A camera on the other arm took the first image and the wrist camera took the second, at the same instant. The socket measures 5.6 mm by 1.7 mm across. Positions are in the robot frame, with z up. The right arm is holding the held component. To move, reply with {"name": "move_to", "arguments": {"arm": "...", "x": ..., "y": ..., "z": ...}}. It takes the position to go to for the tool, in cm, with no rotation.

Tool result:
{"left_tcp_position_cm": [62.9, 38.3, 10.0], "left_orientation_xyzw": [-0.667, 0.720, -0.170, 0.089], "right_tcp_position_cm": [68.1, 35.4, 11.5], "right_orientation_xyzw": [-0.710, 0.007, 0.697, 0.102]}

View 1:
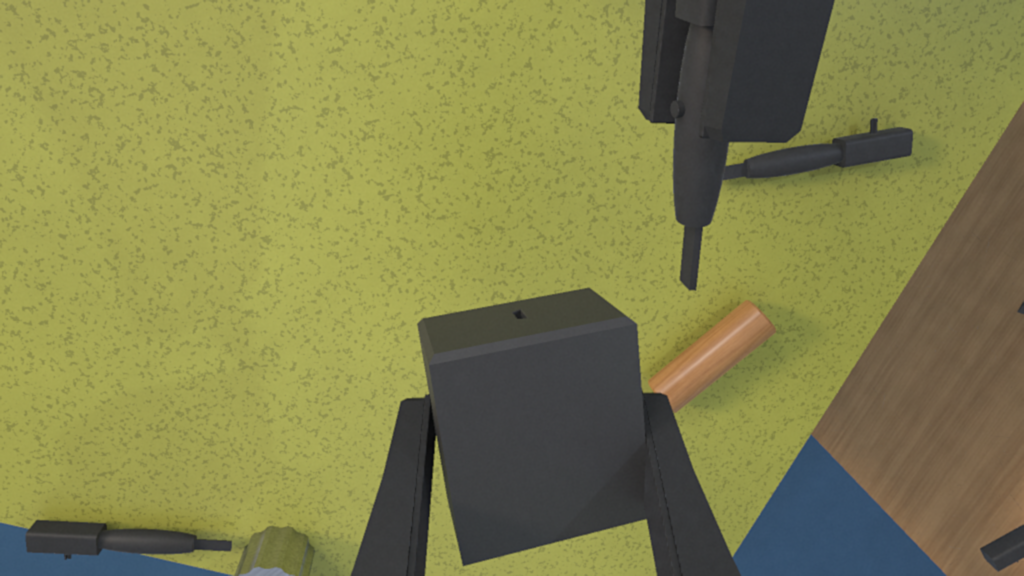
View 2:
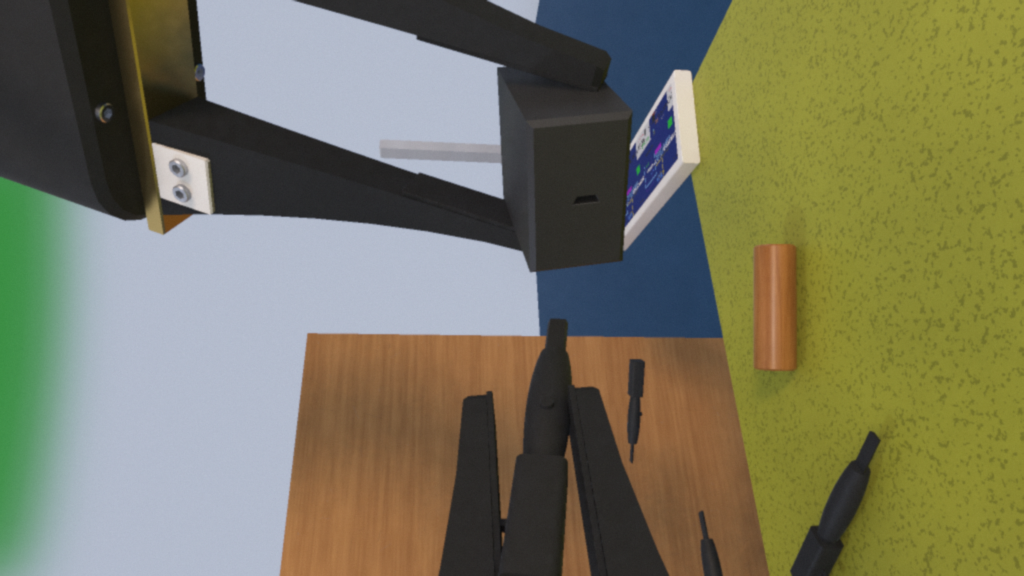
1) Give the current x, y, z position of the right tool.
[68.1, 35.4, 11.5]

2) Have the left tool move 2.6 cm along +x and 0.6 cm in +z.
{"name": "move_to", "arguments": {"arm": "left", "x": 65.5, "y": 38.3, "z": 10.6}}
